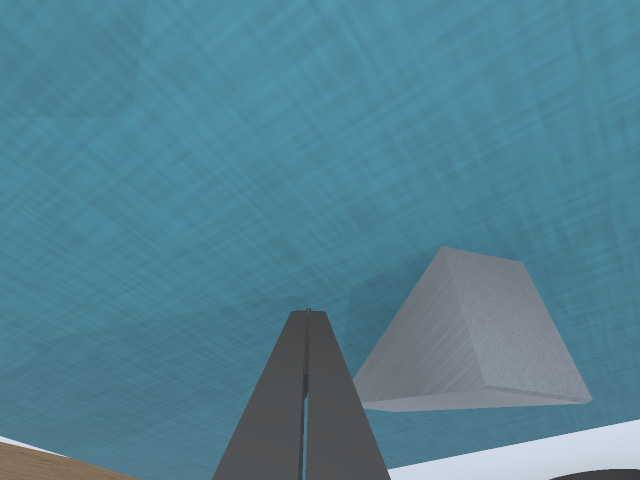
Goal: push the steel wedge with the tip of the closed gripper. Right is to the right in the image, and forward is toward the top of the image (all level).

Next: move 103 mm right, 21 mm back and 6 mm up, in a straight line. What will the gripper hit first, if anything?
The steel wedge
